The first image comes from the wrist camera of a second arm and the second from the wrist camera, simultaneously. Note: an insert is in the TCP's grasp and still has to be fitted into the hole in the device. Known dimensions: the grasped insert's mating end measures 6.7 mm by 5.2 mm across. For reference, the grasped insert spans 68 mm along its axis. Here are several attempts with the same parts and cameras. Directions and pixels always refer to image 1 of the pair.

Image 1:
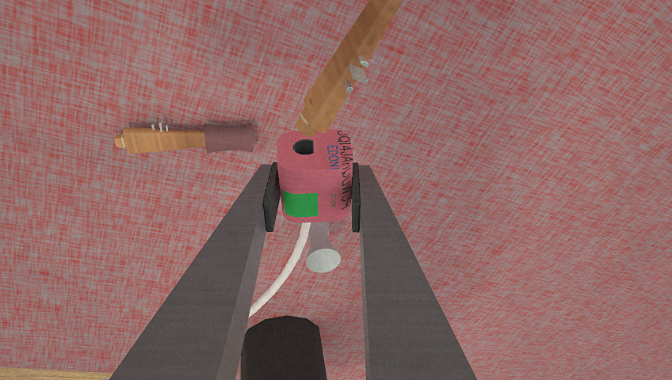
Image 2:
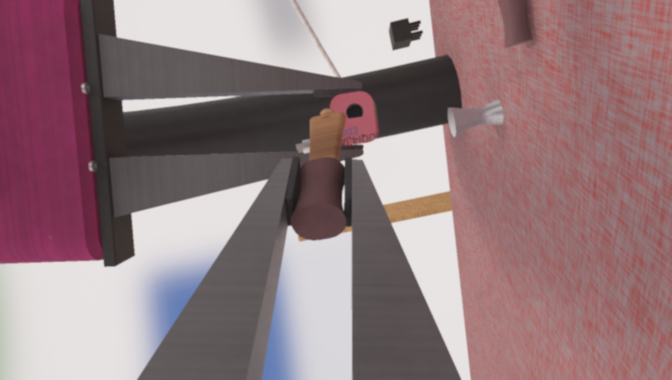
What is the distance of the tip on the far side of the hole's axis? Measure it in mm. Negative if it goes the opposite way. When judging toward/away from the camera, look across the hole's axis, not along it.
-9.6

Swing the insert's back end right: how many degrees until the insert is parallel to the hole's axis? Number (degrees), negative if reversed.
-30
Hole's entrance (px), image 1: (305, 146)
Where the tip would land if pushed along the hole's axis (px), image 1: (307, 167)
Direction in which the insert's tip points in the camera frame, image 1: [-0.50, 0.67, 0.54]

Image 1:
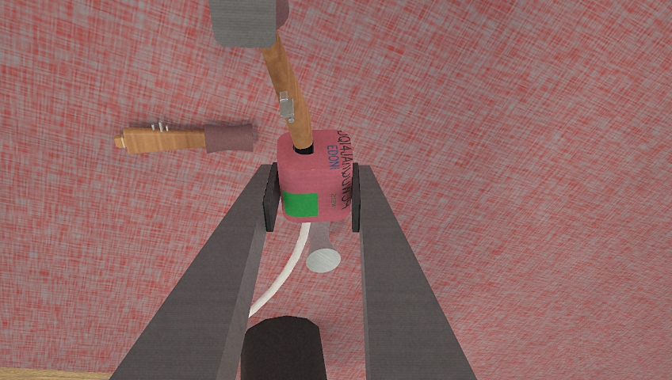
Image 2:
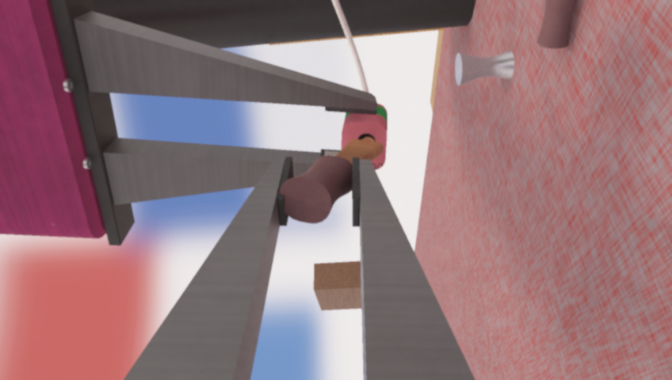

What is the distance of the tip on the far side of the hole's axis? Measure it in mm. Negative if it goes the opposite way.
1.3

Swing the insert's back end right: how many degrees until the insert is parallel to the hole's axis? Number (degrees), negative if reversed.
12
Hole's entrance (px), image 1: (305, 146)
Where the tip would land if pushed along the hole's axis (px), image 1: (306, 144)
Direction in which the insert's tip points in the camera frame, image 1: [0.17, 0.52, 0.84]

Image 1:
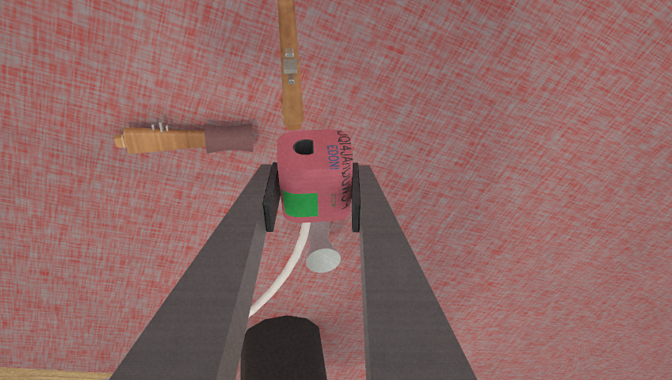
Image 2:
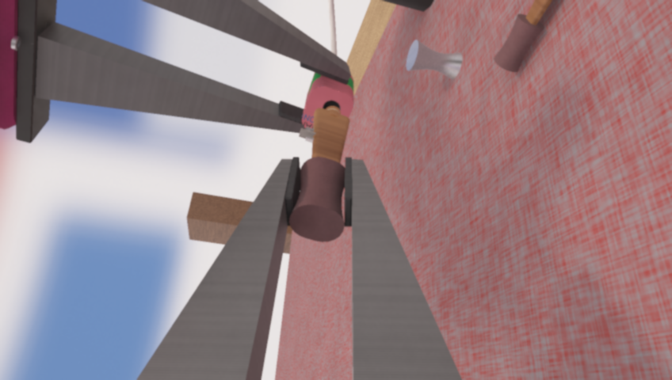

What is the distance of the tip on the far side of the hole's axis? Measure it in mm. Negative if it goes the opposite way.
0.0

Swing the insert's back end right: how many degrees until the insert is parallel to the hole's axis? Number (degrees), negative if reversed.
0
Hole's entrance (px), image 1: (305, 146)
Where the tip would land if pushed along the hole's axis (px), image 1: (296, 147)
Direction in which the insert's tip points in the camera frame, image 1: [-0.01, 0.71, 0.71]

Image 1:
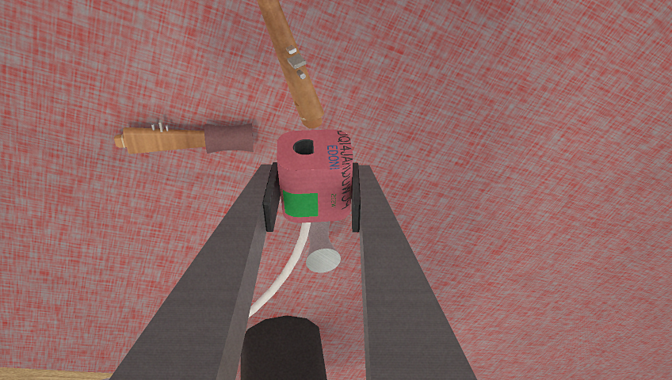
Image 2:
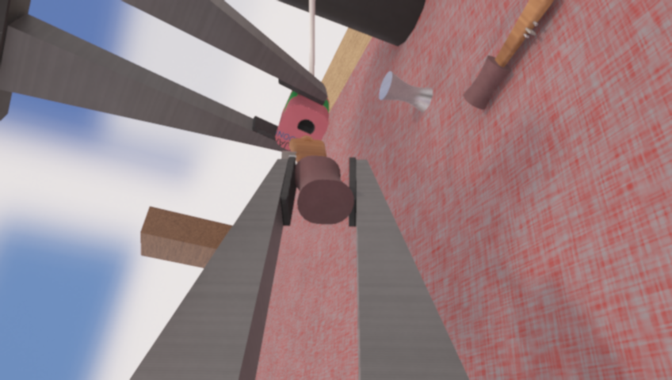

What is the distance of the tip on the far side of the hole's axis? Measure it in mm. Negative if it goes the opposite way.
1.8

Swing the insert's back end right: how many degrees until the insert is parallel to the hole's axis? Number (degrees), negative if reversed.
17
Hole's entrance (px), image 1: (305, 146)
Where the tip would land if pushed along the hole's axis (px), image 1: (315, 142)
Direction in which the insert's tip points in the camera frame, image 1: [0.28, 0.70, 0.66]

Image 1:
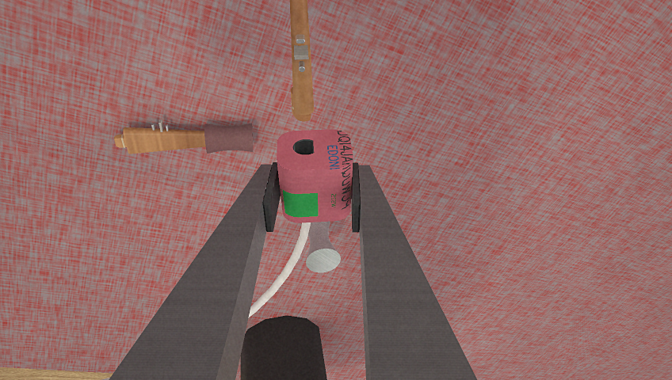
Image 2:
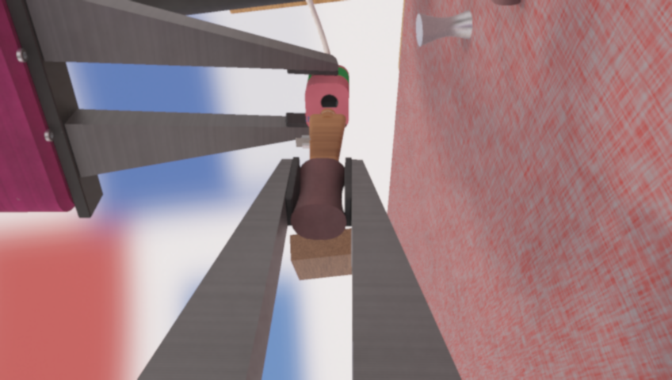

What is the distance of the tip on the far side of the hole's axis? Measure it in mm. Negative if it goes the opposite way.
0.0

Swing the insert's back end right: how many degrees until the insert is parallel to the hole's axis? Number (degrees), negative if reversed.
0
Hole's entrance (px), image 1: (305, 146)
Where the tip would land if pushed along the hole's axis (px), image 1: (305, 146)
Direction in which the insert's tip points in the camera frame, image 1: [-0.01, 0.72, 0.69]
